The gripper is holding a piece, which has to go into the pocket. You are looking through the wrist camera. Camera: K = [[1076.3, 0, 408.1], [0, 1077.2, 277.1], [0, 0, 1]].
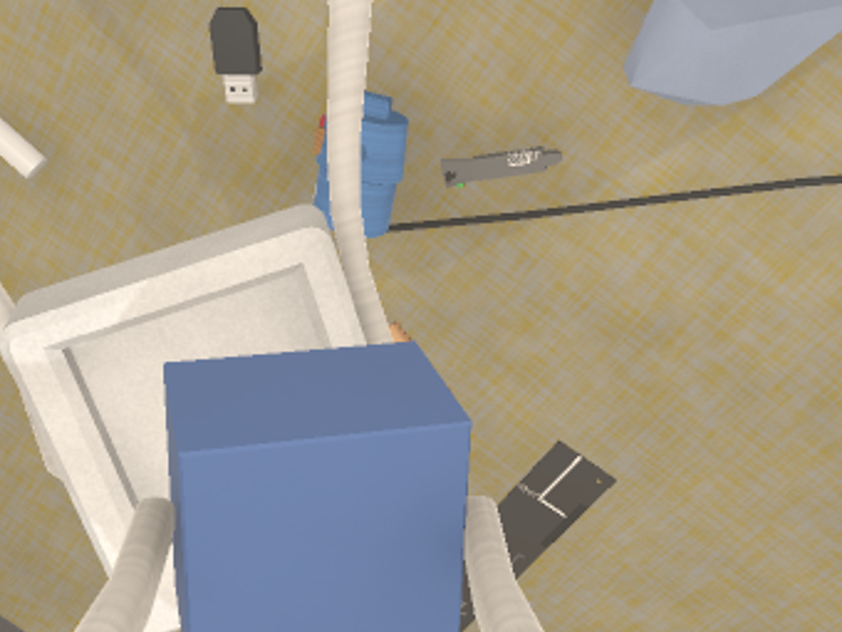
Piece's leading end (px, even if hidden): (293, 461)
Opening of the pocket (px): (219, 419)
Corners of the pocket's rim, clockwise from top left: (59, 354), (295, 277), (365, 478), (149, 552)
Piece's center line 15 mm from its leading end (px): (314, 520)
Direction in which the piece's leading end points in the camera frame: [-0.27, -0.34, 0.90]
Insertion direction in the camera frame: [-0.16, -0.33, 0.93]
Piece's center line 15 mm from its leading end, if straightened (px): (300, 519)
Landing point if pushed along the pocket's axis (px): (283, 373)

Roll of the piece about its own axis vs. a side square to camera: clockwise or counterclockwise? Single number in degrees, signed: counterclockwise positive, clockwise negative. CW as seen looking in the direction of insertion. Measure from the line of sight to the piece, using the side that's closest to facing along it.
-17

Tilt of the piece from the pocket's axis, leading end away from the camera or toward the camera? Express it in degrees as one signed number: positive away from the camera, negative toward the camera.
-1

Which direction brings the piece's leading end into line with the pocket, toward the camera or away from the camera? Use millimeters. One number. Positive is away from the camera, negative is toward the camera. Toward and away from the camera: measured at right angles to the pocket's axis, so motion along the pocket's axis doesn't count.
7.7

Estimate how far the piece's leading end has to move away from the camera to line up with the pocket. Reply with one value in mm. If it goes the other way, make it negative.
7.7

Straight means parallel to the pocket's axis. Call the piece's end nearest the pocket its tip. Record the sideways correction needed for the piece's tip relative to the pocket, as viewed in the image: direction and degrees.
Right, 7°

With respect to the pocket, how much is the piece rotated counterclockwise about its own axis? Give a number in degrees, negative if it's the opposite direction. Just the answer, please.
-18
